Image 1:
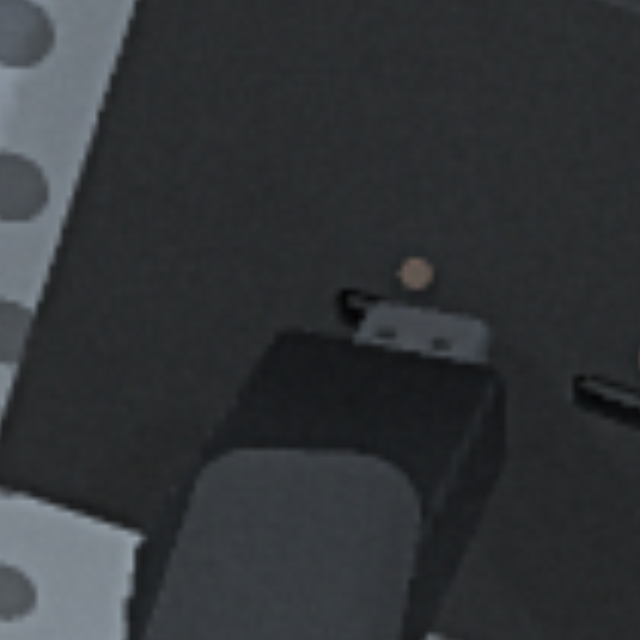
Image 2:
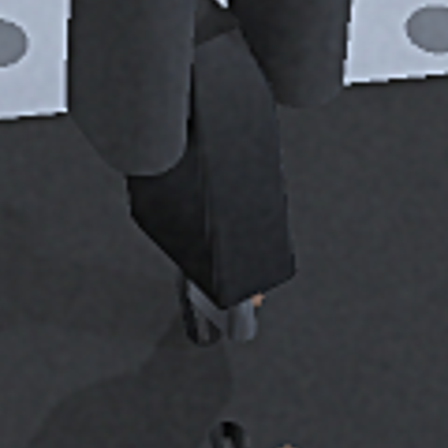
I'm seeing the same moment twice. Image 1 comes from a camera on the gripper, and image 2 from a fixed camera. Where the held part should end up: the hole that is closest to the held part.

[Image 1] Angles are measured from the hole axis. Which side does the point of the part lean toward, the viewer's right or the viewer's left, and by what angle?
The viewer's right, 12°

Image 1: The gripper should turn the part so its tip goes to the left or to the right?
So the tip goes to the left.

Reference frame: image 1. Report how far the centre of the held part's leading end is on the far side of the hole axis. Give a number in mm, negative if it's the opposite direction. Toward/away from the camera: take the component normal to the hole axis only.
-1.2

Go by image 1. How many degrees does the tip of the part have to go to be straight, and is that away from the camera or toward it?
5°, away from the camera

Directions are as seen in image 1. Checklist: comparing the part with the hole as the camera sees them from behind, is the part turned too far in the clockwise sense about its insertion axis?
No
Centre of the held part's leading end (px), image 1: (431,324)
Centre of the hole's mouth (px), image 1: (394,322)
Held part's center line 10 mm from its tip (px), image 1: (376,424)
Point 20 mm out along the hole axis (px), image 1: (348,533)
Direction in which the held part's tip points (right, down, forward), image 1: [0.29, -0.44, 0.85]
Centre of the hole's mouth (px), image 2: (198,304)
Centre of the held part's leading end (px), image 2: (222,314)
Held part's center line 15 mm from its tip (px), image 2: (203,173)
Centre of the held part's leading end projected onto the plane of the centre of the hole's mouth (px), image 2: (222,322)
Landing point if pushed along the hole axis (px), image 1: (433,315)

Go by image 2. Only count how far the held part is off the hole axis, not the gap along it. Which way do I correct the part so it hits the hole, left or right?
left

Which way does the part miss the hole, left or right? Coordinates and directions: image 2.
right
